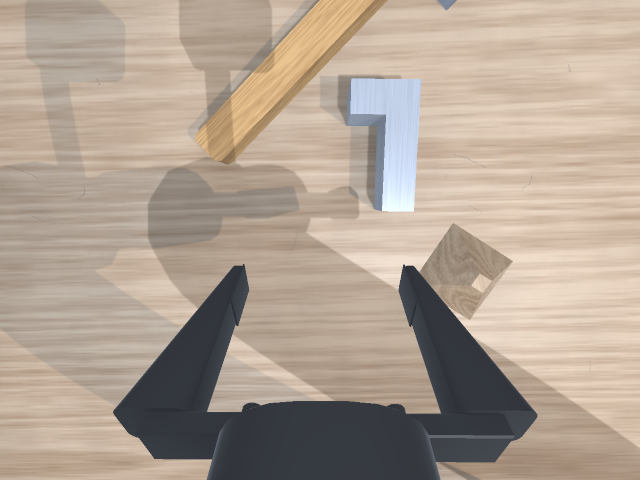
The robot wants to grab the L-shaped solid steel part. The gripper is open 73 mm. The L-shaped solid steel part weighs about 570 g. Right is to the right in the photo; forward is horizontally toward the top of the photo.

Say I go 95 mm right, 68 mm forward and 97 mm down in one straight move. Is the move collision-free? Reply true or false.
false
